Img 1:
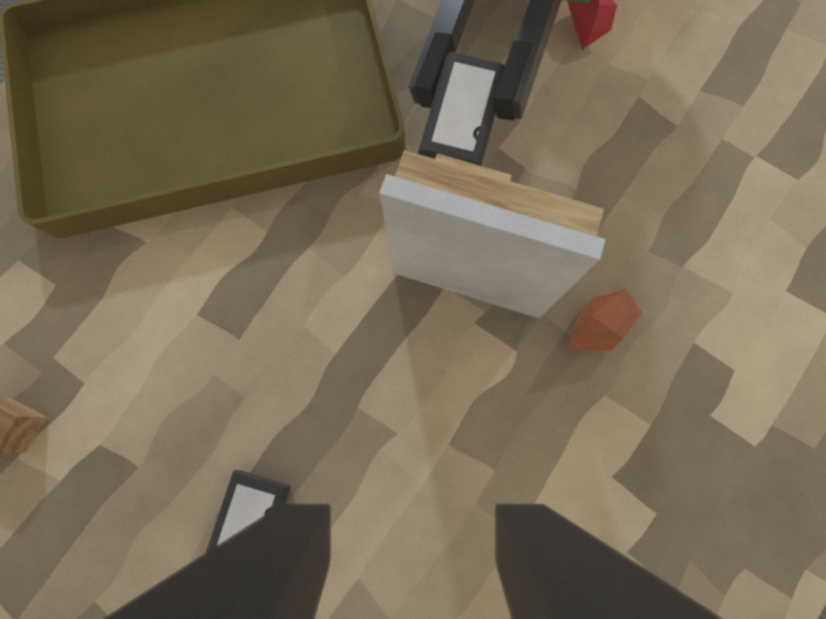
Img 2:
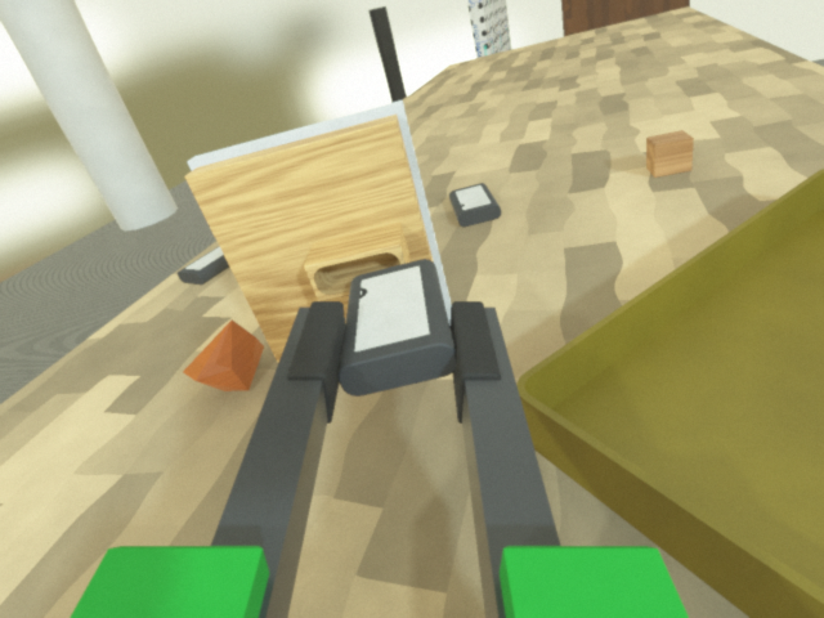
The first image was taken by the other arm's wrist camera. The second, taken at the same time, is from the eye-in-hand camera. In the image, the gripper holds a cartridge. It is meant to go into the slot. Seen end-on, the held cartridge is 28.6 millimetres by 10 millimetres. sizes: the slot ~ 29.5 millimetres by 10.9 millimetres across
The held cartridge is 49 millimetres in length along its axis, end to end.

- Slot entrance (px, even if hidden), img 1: (472, 171)
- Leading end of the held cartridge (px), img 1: (448, 161)
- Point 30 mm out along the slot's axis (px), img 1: (492, 111)
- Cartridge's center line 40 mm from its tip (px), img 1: (471, 81)
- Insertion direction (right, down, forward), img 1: [-0.31, 0.93, -0.20]
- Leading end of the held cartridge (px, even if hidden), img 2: (394, 280)
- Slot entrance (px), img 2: (357, 274)
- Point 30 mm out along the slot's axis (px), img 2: (348, 324)
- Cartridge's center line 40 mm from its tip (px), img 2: (396, 349)
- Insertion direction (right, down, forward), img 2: [-0.01, -0.53, 0.85]
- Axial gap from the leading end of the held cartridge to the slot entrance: 0.30 cm
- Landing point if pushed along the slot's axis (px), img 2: (394, 275)
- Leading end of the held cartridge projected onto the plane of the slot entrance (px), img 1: (446, 167)
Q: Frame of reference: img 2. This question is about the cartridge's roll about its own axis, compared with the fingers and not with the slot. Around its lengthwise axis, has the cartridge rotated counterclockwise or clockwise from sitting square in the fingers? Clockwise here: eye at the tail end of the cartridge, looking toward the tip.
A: Counterclockwise
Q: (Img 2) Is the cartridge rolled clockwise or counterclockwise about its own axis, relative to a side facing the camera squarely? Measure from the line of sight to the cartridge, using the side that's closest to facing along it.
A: Counterclockwise
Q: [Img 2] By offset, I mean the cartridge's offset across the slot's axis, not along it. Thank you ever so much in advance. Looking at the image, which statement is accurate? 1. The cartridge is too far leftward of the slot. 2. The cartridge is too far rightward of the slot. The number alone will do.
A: 2
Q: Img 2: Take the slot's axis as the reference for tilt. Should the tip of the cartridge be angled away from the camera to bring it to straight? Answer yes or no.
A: no
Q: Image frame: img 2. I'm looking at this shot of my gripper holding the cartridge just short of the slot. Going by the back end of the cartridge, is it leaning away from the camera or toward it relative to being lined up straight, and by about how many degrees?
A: Toward the camera, 2.5°
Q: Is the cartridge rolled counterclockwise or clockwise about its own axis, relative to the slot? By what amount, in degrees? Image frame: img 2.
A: Counterclockwise, 0.2 deg
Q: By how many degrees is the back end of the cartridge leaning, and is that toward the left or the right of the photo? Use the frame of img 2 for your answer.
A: 1.8°, toward the right.
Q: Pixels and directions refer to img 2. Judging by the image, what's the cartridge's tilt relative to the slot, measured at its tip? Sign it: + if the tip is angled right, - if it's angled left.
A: -1.8°
